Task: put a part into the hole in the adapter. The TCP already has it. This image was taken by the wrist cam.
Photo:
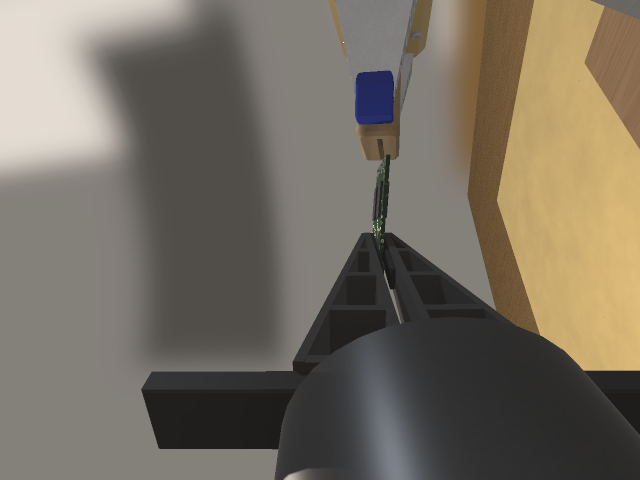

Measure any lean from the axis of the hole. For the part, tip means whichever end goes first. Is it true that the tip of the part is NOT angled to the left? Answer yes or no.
yes
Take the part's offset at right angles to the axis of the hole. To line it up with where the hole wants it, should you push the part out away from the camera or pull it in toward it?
Pull in
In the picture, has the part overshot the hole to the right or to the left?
It has overshot to the right.
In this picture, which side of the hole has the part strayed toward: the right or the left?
It has strayed toward the right.
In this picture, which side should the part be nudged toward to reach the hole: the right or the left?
It should be nudged toward the left.
